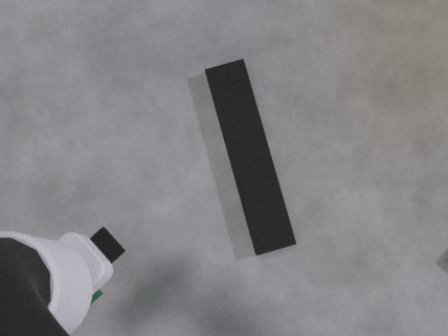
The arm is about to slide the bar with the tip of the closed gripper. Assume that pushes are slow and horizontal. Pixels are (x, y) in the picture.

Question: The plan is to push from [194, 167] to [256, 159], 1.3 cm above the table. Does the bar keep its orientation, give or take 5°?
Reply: No
